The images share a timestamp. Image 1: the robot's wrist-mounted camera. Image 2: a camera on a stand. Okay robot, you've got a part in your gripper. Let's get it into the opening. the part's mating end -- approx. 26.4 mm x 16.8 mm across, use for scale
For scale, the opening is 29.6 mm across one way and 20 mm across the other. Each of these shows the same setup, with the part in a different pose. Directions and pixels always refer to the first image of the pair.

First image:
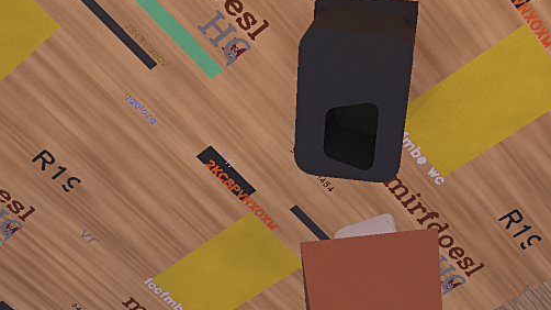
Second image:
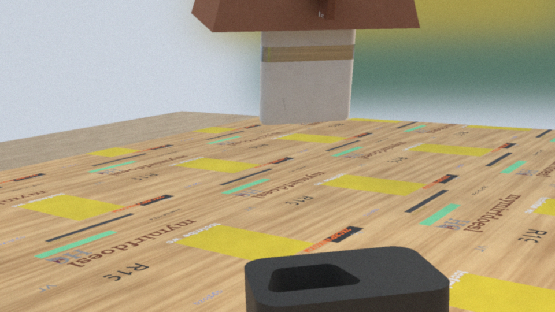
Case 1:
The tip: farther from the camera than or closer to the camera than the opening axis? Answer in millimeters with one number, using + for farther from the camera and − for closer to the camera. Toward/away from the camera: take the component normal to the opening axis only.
3.8
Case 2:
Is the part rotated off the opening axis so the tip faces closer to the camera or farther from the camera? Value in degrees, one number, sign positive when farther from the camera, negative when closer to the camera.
3.0
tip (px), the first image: (365, 252)
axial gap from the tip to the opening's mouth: 54.8 mm

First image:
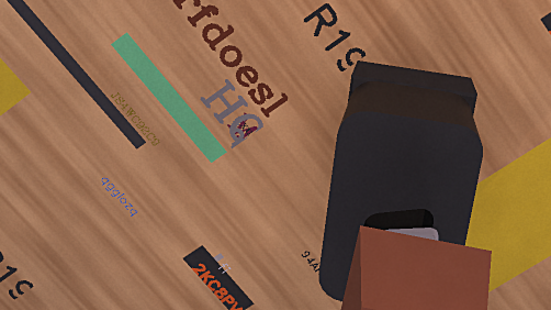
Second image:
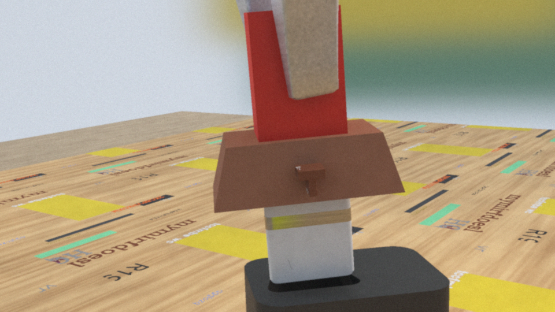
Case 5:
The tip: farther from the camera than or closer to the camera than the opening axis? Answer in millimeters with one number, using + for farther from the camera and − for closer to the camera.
0.8
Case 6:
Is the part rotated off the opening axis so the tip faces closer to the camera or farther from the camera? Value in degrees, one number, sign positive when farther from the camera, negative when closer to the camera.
-3.0
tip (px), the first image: (400, 260)
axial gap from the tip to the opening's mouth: 3.4 mm

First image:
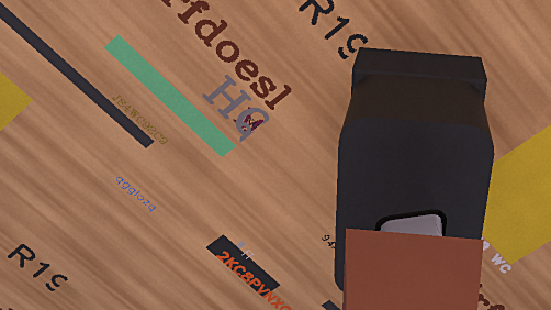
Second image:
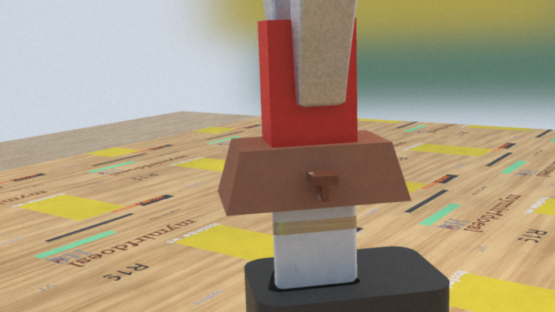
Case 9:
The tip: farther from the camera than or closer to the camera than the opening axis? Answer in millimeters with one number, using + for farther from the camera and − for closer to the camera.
-0.7
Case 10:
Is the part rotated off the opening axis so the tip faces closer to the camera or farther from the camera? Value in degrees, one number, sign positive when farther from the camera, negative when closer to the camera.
0.0
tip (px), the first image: (408, 248)
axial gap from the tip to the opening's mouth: 0.2 mm

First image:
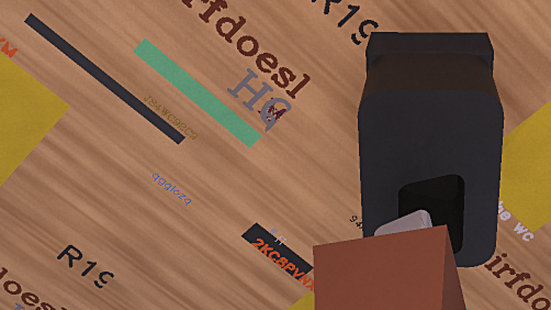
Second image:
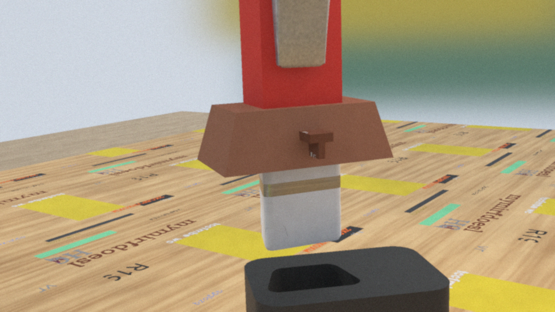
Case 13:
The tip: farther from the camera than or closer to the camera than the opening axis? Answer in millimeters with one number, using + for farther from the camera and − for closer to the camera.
3.0
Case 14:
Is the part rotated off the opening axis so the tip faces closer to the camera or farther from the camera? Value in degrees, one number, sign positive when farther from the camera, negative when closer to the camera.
0.1
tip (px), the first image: (408, 248)
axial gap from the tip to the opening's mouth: 11.2 mm

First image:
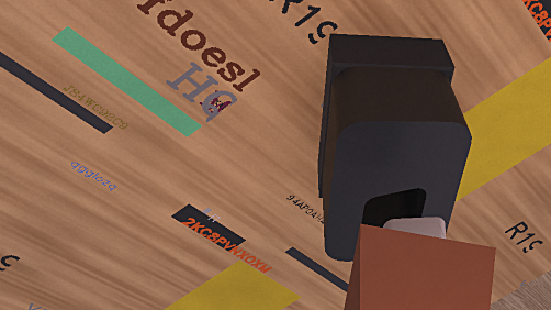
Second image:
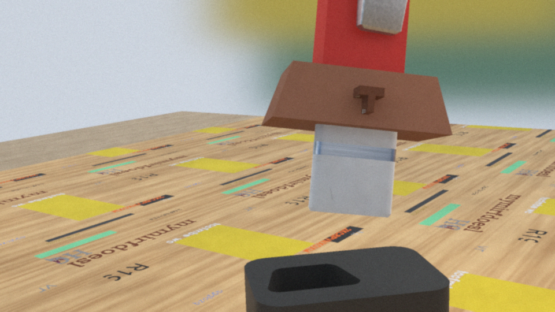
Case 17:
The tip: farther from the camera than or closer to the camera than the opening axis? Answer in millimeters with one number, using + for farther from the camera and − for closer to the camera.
-11.5
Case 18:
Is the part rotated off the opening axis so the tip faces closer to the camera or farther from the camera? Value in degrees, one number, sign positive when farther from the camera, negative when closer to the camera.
12.7
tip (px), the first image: (408, 248)
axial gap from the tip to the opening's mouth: 20.4 mm

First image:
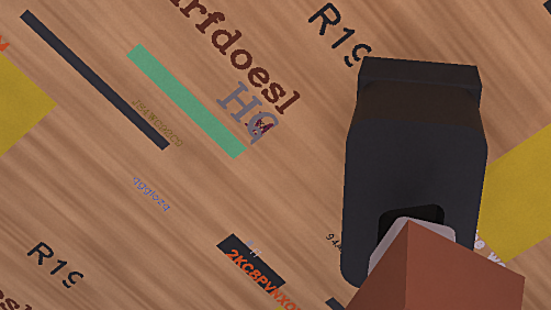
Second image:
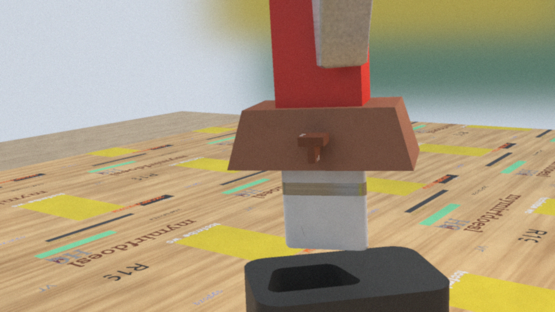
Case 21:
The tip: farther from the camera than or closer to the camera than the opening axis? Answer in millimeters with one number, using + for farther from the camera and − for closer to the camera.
-7.2
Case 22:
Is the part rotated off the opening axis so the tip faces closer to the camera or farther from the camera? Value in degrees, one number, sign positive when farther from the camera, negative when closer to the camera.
-1.4
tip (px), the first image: (408, 248)
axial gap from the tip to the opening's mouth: 11.3 mm
